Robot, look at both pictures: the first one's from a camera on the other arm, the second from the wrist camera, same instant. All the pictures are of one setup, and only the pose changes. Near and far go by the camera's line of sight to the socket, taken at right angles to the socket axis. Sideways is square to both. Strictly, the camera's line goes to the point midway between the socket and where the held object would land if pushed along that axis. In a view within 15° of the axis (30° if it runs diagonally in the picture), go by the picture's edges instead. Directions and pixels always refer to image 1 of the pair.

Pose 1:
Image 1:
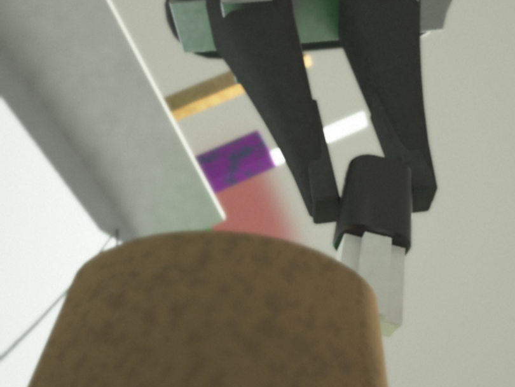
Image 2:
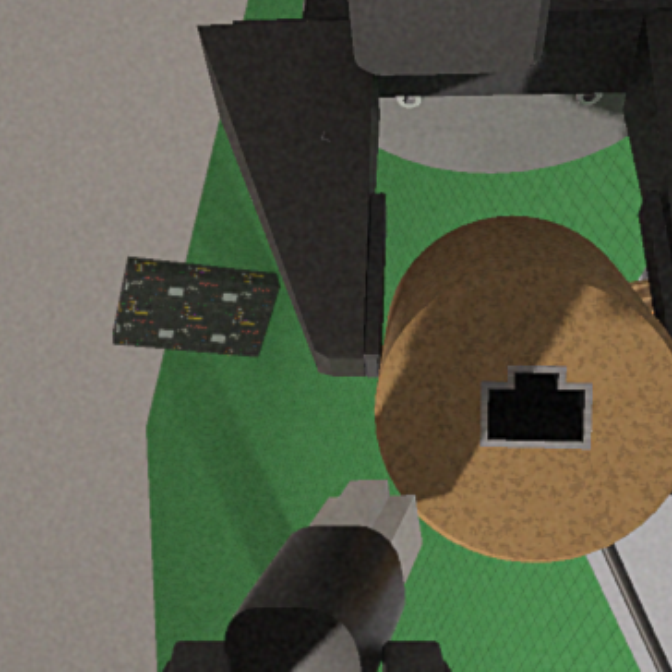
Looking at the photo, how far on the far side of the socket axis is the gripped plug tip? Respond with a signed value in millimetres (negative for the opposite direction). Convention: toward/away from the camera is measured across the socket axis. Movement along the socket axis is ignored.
+13.6
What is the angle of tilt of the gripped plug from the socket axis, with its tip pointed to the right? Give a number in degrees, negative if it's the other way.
-11.0
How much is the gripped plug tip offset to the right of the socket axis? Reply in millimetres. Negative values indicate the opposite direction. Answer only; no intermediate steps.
+20.6
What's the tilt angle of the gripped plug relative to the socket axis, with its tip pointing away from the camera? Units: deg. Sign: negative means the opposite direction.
+2.1
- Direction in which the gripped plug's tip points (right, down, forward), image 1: [-0.19, 0.76, -0.62]

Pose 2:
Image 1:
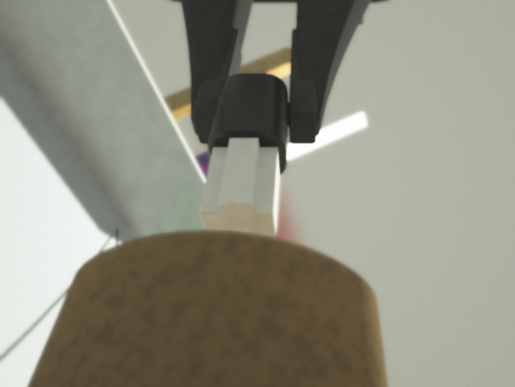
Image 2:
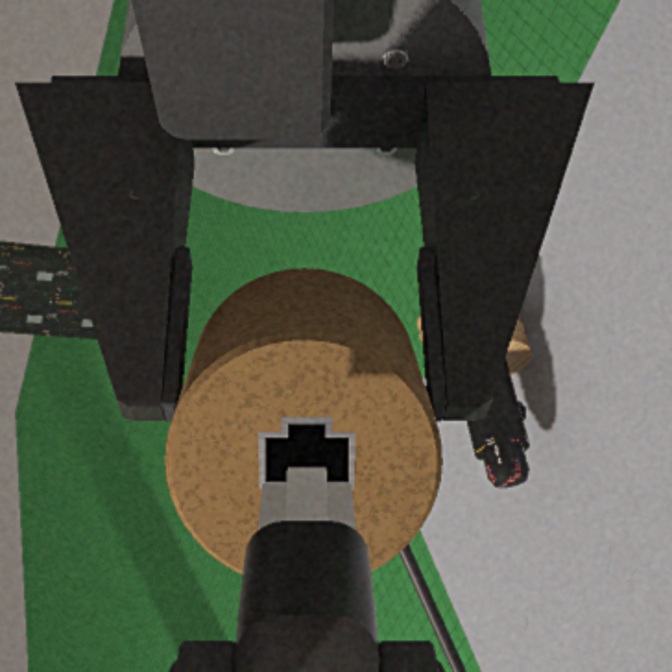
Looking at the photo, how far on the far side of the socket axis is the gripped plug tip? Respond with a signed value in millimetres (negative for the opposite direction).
0.0
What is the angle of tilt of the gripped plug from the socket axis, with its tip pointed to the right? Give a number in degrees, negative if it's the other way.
0.0
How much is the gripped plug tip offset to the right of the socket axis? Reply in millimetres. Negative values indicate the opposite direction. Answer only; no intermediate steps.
0.0
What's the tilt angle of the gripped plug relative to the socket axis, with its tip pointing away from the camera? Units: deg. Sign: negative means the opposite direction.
0.0
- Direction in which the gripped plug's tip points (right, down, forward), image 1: [0.00, 0.76, -0.65]

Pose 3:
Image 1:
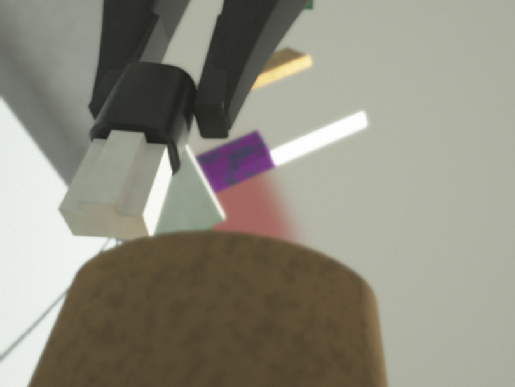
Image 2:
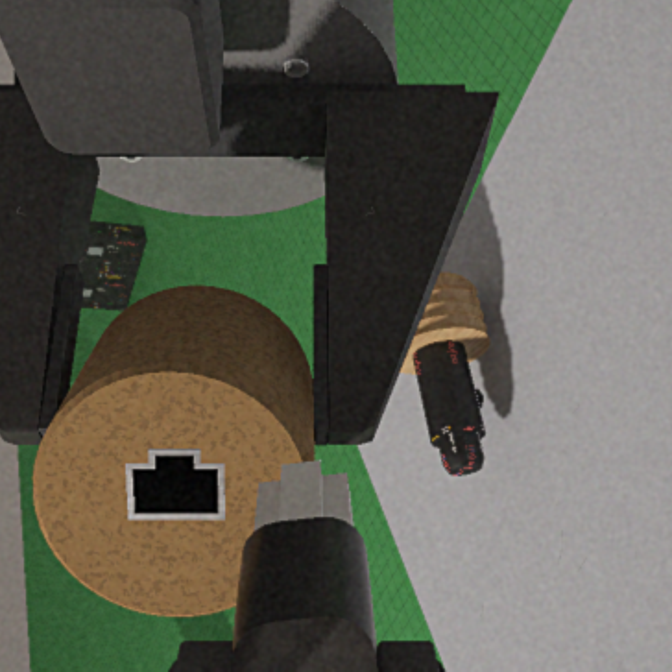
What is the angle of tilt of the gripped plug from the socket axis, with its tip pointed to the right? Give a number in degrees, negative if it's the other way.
0.0
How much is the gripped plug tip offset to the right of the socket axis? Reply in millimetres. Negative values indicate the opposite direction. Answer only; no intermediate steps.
-18.8
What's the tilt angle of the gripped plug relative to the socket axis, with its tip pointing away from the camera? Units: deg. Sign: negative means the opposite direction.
0.0
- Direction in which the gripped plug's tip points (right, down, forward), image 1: [0.00, 0.76, -0.65]

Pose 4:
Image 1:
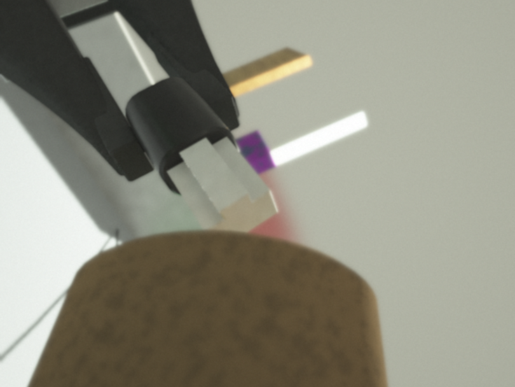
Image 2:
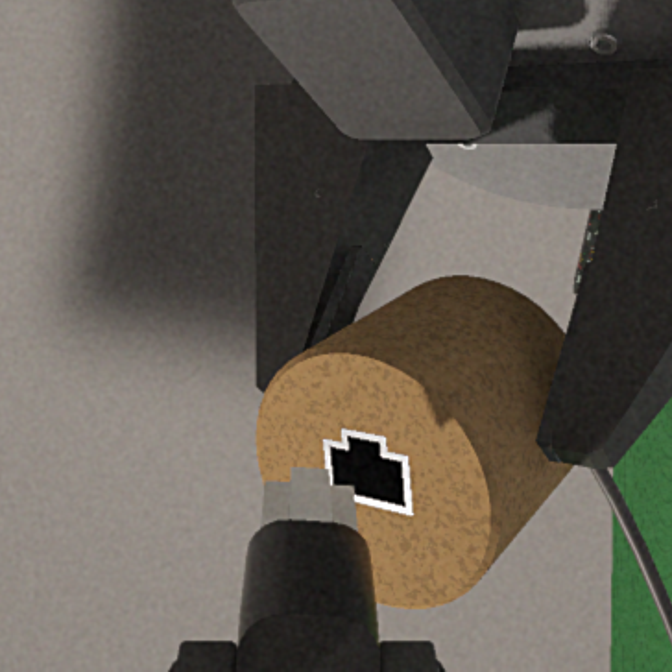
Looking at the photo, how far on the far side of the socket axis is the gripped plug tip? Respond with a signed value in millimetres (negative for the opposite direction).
-1.9
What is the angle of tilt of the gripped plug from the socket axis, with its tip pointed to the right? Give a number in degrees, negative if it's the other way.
+33.9
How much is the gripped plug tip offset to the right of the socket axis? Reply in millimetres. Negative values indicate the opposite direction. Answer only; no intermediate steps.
+0.8
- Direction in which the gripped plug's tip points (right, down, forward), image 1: [0.57, 0.63, -0.53]

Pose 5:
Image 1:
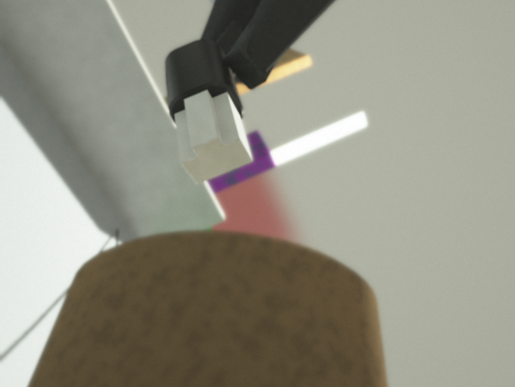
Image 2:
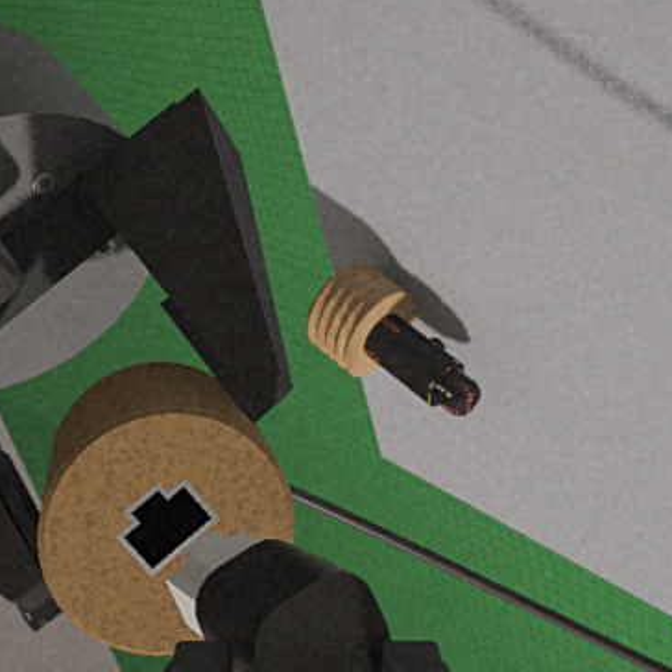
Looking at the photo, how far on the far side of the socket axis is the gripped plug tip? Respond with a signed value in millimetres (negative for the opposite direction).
+1.4
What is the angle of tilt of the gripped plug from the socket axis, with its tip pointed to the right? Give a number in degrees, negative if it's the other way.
+15.7
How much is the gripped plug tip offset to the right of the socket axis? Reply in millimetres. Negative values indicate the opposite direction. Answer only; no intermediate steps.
-5.2
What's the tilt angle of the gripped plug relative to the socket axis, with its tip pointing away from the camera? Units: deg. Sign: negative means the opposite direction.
-4.8
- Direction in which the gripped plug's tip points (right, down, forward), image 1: [0.28, 0.72, -0.64]
